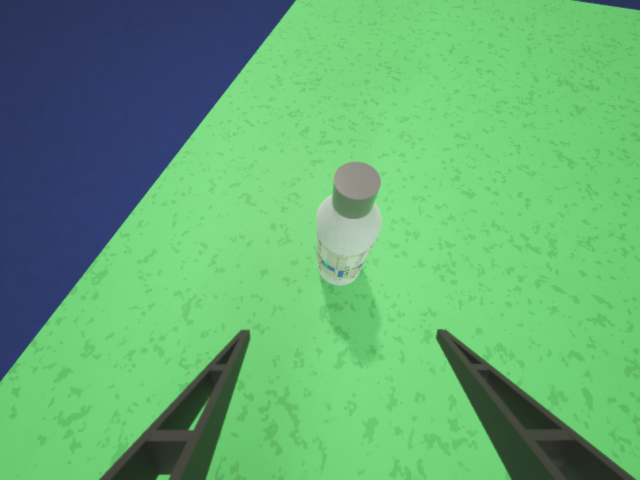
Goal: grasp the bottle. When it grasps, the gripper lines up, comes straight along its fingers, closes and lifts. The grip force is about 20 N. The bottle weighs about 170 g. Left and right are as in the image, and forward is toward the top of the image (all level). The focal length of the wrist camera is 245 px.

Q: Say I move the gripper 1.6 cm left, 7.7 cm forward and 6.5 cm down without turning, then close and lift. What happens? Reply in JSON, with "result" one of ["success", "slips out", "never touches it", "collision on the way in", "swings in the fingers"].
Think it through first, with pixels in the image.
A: Open fingertips: [263, 236] and [361, 236]
Their height above the table: 8.9 cm
Way in: a finger hits the bottle at [366, 242].
Answer: {"result": "collision on the way in"}
